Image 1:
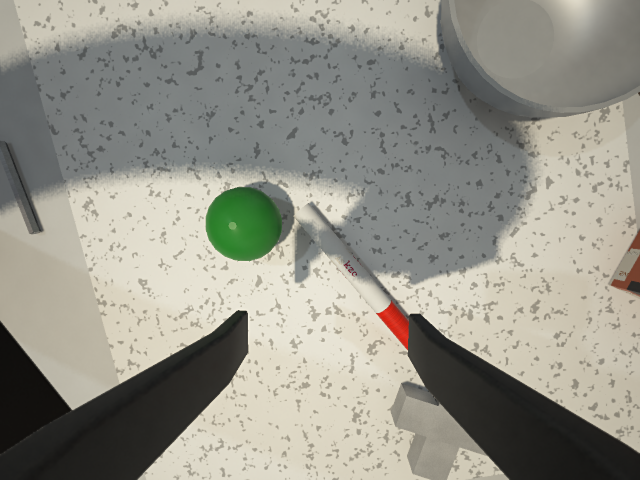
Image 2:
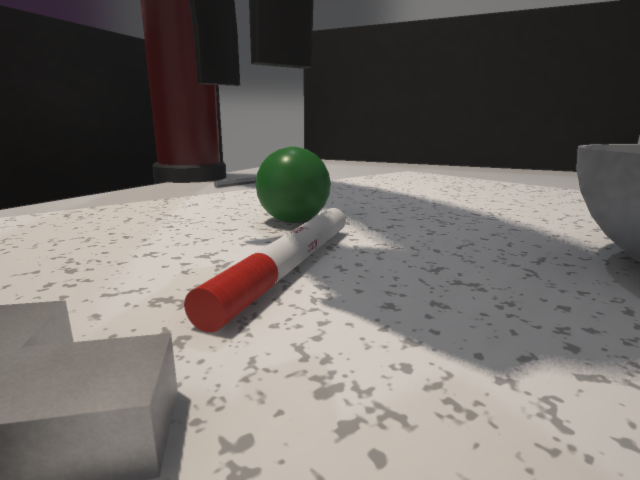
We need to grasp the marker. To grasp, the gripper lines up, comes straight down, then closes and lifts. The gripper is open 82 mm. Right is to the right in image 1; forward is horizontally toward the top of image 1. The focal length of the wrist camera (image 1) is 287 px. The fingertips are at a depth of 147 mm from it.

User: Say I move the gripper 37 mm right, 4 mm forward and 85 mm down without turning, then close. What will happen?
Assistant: It's held firmly, and lifts cleanly.

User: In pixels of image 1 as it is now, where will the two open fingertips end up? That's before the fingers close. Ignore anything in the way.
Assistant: (323, 284) and (426, 286)
